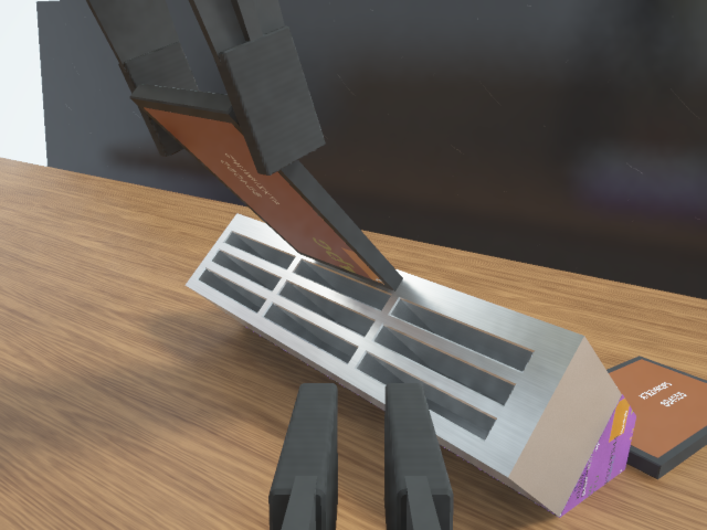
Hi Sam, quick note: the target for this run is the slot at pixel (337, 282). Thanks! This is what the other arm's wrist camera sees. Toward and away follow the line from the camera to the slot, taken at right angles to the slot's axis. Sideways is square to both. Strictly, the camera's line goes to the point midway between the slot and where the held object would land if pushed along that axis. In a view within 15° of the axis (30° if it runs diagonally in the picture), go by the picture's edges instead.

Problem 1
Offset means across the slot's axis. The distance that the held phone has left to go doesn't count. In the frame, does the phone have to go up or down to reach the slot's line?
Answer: It has to go down in the frame.
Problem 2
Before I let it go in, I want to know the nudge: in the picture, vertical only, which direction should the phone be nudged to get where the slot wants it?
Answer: Down
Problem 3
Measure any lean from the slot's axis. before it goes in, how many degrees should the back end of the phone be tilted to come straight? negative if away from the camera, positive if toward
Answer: -4°
